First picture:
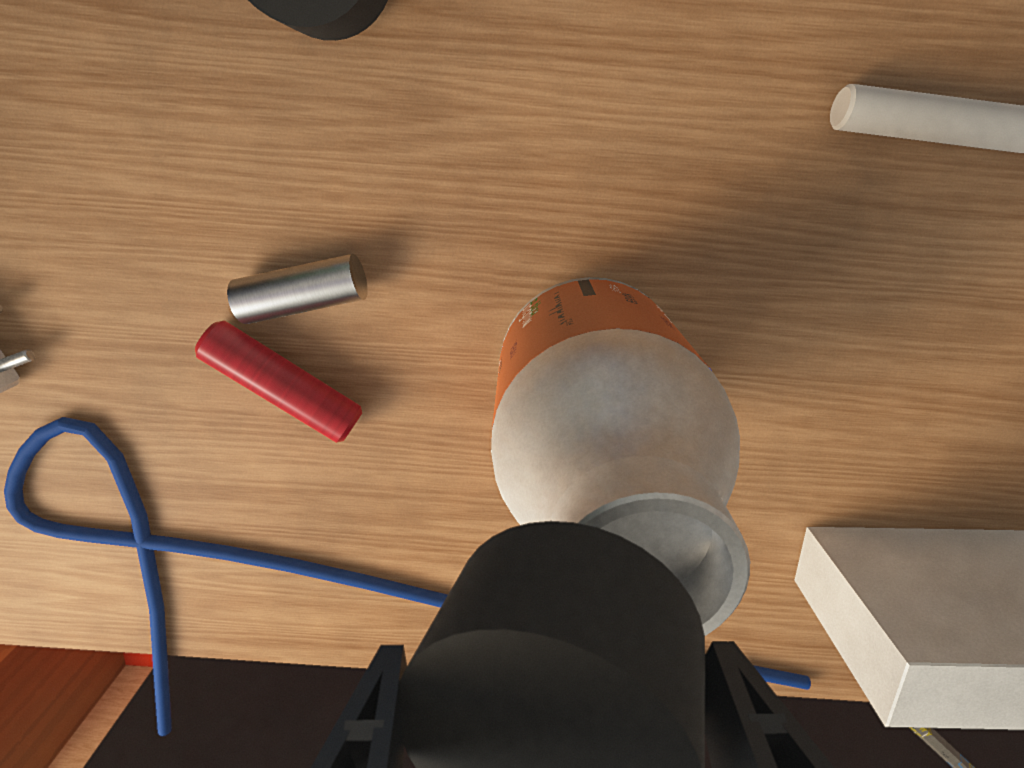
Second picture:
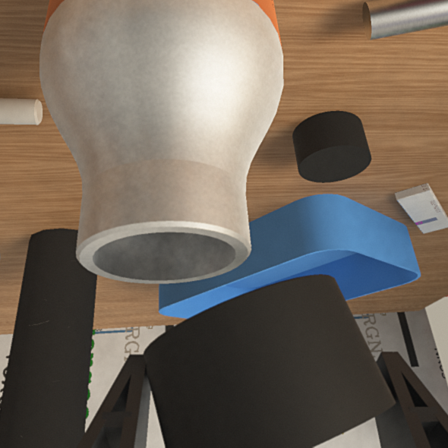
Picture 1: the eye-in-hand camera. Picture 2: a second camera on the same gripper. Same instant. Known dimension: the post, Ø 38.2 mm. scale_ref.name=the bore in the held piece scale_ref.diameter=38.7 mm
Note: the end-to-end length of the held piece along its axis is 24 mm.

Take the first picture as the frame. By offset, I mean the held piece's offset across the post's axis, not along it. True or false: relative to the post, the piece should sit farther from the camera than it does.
True
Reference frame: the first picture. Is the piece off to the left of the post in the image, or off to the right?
It's off to the left.
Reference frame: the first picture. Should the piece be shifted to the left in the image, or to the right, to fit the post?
It should be shifted to the right.
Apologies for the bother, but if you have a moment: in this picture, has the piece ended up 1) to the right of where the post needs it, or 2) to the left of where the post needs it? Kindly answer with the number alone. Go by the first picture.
2
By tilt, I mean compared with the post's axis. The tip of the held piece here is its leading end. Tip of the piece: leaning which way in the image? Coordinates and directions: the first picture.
Right
